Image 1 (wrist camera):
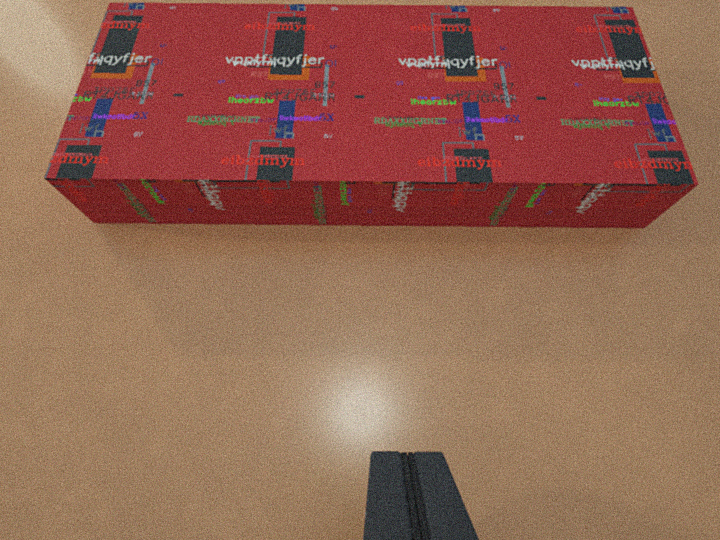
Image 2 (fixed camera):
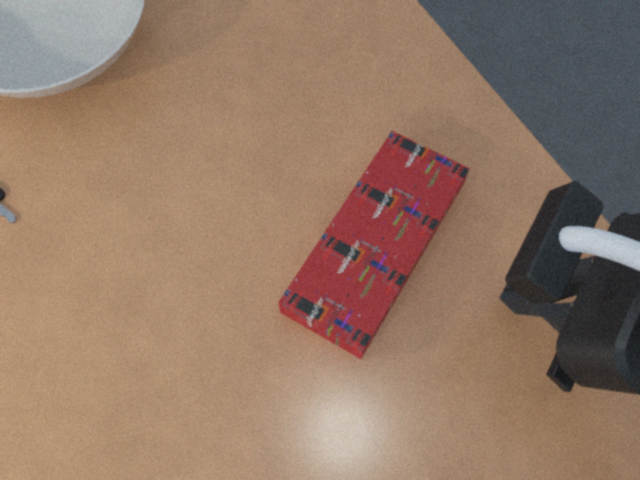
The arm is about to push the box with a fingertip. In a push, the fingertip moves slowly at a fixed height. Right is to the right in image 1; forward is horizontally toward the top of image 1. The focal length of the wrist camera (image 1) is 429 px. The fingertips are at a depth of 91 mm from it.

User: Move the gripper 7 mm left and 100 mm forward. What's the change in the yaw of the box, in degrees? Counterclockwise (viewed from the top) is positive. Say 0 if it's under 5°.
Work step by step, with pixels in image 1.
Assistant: The push goes from (405, 493) to (367, 125).
In image 1, it goes mostly up.
The center of mass is at (369, 112). Projected to the push's height, it's at (370, 107).
The push's line passes through the center of mass.
Pushing up, through the center of mass, slides it with almost no turn.
Answer: 0
